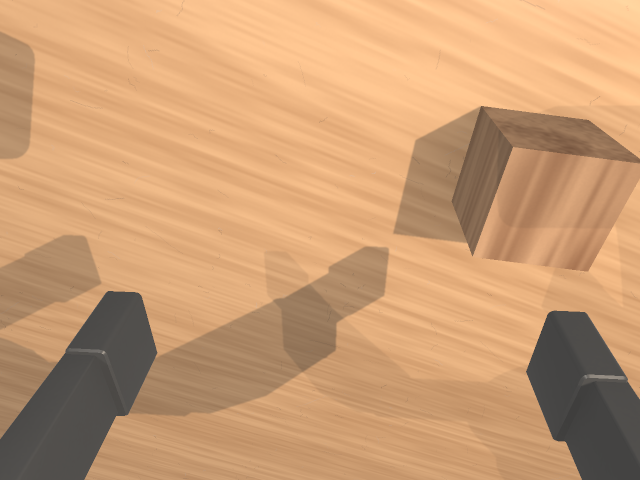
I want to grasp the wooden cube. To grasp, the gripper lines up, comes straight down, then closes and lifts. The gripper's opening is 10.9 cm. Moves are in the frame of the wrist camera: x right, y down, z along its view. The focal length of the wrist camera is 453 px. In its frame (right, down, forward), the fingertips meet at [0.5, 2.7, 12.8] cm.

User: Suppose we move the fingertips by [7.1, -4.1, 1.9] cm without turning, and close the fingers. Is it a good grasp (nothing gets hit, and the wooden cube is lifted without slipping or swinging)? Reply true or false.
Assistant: true

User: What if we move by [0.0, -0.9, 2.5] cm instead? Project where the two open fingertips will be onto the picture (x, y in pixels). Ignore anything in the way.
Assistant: [178, 284] and [500, 297]

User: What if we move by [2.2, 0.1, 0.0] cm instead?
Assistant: [228, 329] and [616, 347]

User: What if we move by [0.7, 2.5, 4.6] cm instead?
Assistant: [211, 365] and [496, 380]

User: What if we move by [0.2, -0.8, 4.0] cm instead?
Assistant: [195, 282] and [489, 294]
